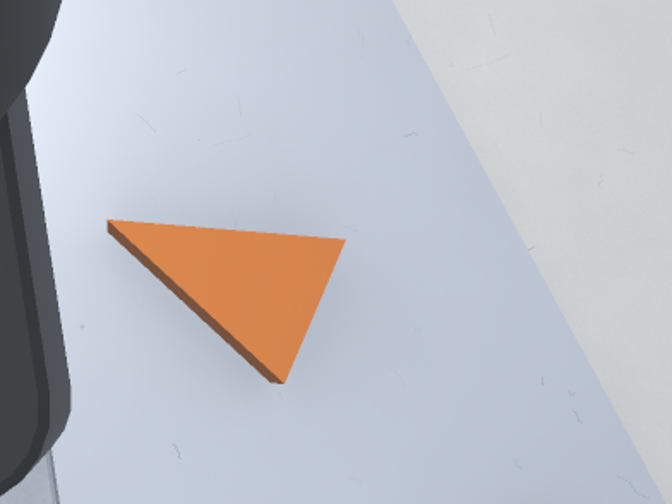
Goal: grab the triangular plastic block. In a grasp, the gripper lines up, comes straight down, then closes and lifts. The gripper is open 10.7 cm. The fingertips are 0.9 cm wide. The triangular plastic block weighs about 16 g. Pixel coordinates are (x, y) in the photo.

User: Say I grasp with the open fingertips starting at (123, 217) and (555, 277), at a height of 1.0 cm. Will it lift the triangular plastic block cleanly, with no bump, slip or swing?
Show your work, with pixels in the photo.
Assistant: Way in: a finger hits the triangular plastic block at (119, 220).
Answer: No
